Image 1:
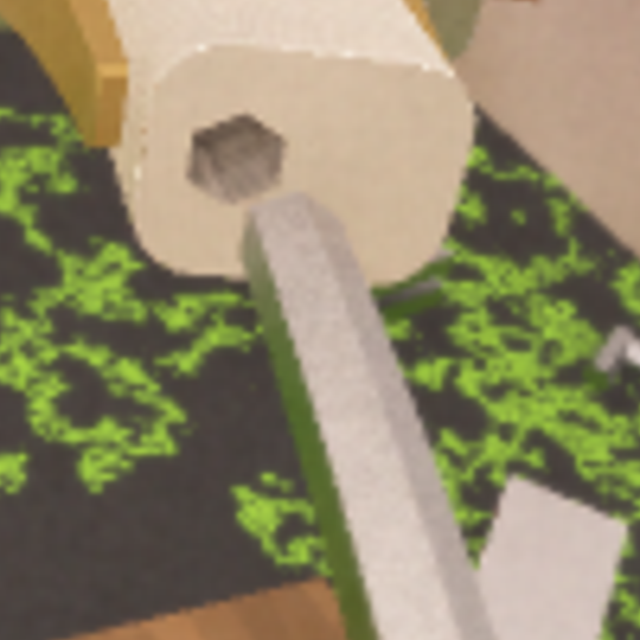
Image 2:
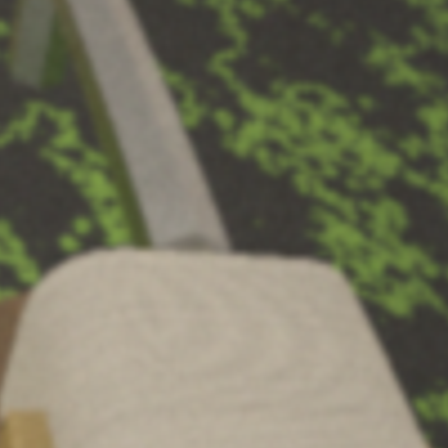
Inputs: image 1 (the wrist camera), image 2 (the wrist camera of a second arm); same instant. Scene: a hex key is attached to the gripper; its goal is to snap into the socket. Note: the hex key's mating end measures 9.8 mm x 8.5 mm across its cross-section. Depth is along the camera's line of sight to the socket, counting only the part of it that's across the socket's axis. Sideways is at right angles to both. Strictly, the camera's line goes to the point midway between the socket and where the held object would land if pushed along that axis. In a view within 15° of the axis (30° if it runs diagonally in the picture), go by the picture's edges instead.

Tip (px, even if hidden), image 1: [288, 232]
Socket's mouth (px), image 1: [236, 160]
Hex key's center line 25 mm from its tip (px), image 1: [344, 394]
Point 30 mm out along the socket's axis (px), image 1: [309, 343]
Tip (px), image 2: [188, 270]
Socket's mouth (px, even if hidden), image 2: [245, 355]
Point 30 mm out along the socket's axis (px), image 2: [163, 163]
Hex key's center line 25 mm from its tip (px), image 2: [137, 124]
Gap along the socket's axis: 12.1 mm
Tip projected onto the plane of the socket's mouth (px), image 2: [222, 357]
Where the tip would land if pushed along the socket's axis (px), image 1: [259, 165]
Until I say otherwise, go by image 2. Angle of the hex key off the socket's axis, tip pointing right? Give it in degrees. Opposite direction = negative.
-3
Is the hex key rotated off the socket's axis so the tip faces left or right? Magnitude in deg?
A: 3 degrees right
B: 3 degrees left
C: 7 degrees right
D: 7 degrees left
B
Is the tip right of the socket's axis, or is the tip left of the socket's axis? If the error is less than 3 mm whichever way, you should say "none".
none
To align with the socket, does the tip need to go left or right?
Right
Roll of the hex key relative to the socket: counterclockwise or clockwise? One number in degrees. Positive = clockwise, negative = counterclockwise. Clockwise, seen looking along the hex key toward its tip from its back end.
1
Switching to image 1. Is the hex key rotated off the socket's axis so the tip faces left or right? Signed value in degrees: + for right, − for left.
2
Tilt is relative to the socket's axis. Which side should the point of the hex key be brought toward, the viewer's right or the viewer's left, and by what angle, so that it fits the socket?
The viewer's left, 2°
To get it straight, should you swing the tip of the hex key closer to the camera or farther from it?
closer
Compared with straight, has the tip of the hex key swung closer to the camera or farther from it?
farther
